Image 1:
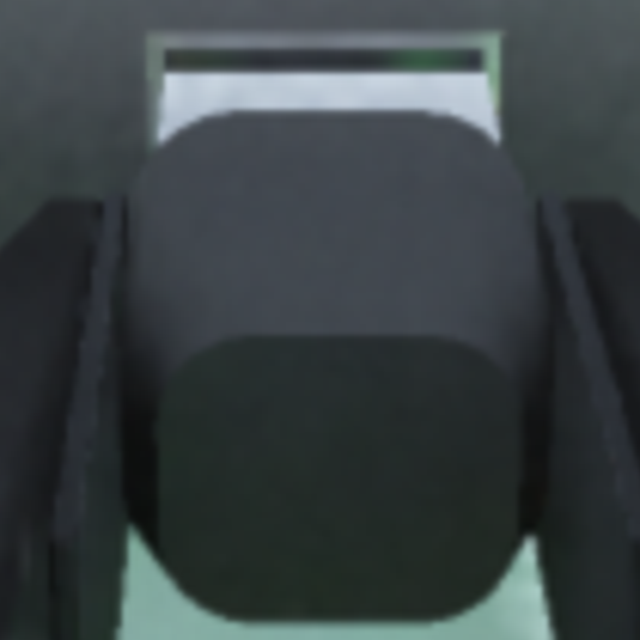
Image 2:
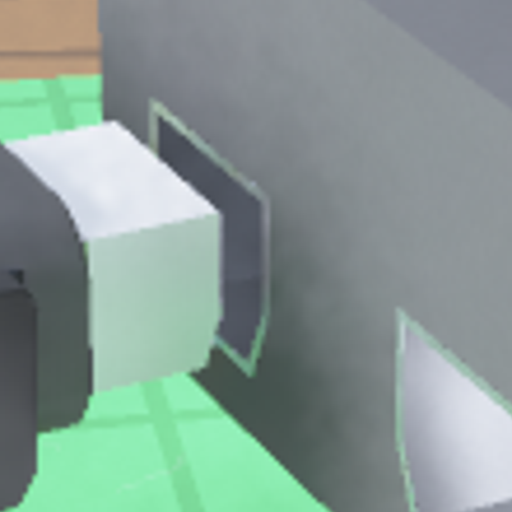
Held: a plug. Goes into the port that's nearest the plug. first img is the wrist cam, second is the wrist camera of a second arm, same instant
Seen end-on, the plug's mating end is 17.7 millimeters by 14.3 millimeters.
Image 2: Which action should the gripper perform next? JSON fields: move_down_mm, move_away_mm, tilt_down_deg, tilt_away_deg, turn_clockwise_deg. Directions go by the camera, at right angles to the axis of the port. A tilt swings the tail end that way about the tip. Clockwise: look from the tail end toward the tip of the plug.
{"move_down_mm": 0.2, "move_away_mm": 0.1, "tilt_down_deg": 0, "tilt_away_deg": 0, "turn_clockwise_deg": 0}
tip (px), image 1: [324, 188]
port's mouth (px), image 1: [322, 167]
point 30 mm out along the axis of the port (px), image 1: [335, 421]
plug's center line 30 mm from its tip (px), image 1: [337, 453]
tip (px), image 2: [170, 250]
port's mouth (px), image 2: [210, 243]
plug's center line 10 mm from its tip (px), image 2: [48, 276]
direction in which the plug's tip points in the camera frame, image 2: [0.84, -0.23, 0.49]
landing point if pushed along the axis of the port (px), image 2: [210, 241]
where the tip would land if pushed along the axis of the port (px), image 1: [322, 164]
